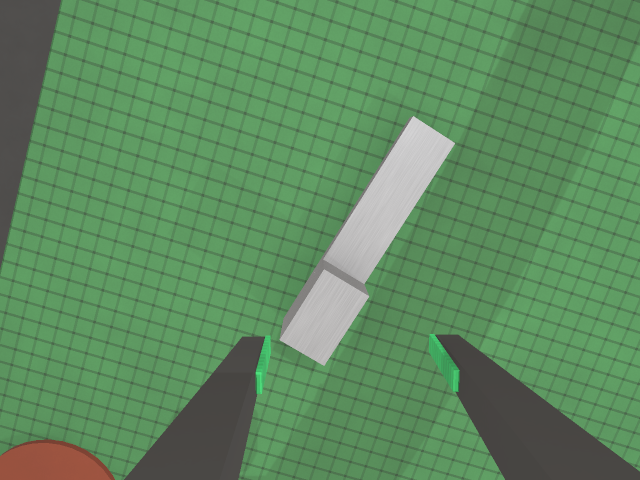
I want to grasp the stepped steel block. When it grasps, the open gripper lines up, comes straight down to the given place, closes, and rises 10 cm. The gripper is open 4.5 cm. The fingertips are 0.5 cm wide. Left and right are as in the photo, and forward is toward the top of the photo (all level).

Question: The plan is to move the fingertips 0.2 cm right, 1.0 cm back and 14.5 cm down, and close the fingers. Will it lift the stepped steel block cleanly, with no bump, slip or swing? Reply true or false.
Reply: false

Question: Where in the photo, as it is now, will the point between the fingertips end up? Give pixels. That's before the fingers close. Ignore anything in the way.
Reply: [334, 268]

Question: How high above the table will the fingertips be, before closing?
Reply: 2.4 cm

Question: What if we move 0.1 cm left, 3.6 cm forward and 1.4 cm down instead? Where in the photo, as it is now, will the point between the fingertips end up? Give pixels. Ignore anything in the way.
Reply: [343, 211]

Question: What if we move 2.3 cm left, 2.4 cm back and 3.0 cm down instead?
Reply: [277, 378]

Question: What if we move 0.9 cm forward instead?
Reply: [350, 311]

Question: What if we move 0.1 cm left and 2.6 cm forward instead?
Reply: [347, 252]

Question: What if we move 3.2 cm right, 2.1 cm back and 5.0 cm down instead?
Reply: [422, 347]

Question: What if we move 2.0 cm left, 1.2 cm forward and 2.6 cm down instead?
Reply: [283, 281]

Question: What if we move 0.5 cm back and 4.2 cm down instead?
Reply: [341, 316]

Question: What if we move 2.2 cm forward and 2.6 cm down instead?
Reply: [344, 251]
